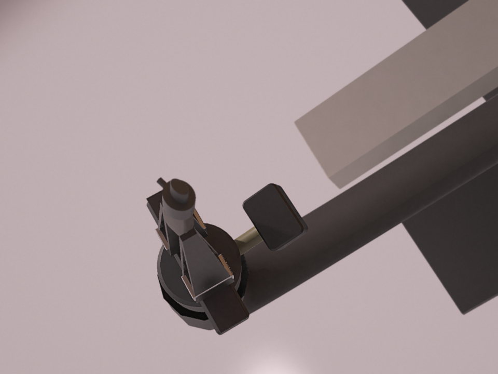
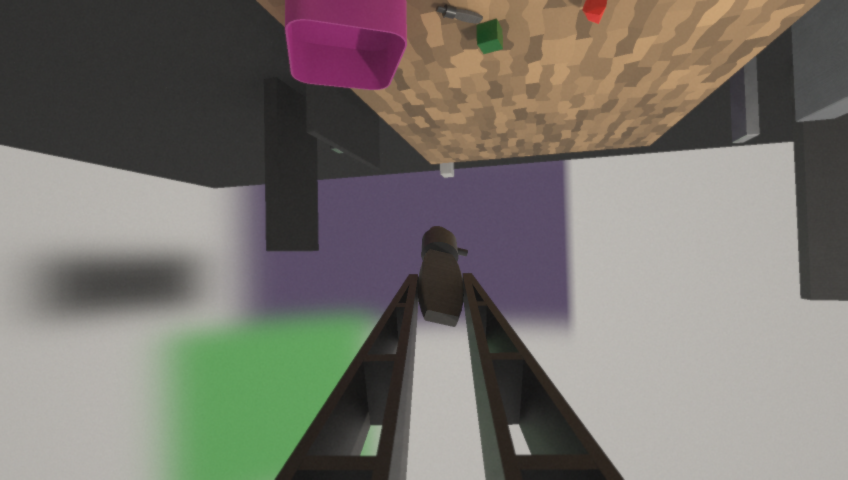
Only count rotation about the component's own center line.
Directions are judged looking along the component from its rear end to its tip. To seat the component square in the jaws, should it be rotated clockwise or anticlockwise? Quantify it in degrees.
anticlockwise, 17 deg

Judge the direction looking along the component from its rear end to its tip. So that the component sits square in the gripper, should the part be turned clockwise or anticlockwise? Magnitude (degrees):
anticlockwise, 17 deg

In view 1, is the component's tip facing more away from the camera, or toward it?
toward

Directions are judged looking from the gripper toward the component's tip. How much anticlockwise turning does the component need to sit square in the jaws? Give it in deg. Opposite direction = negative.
17
